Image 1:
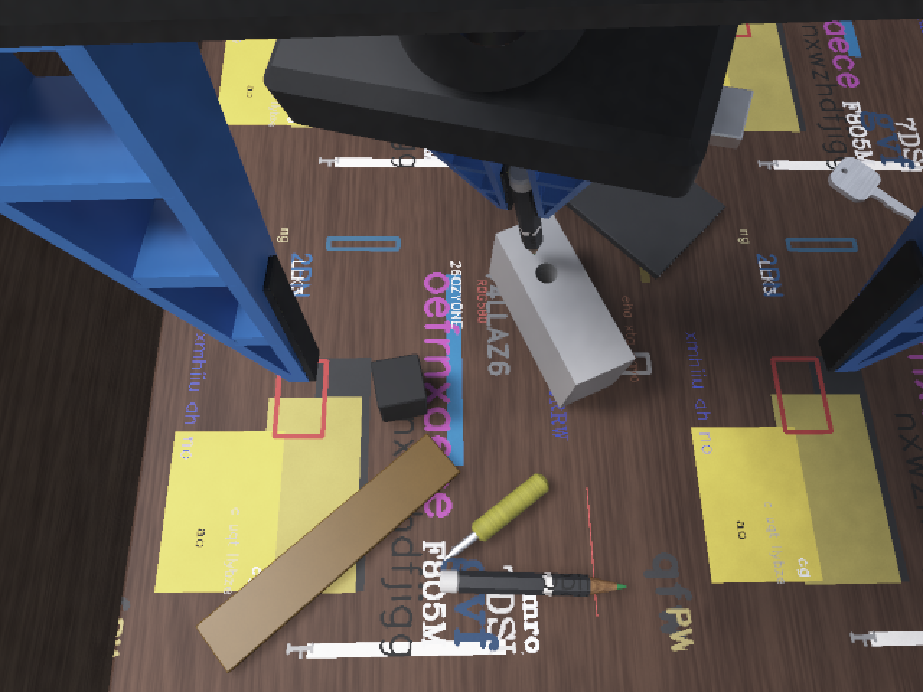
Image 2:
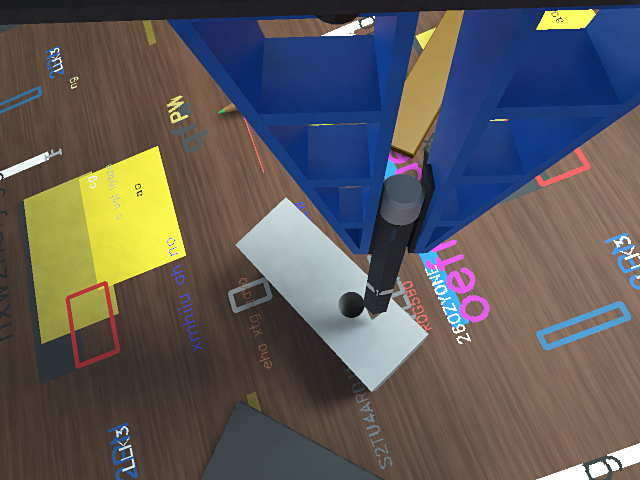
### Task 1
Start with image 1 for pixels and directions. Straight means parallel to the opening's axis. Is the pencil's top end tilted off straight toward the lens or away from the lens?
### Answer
Toward the lens, 12 degrees.
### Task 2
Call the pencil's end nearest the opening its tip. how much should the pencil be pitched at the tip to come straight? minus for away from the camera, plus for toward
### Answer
+12°
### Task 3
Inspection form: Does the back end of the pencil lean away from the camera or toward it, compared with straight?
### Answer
The back end leans 12° toward the camera.
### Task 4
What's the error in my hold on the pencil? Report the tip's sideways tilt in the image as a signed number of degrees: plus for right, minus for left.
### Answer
8°
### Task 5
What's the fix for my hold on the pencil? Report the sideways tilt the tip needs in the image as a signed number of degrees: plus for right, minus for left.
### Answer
-8°
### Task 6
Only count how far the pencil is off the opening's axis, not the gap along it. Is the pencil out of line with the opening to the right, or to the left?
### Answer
left
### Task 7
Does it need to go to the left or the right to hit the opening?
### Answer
right
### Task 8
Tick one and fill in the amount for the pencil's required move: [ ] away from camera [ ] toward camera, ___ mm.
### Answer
Toward camera, 7 mm
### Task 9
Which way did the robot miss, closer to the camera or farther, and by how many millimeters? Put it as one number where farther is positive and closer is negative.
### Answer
+7 mm
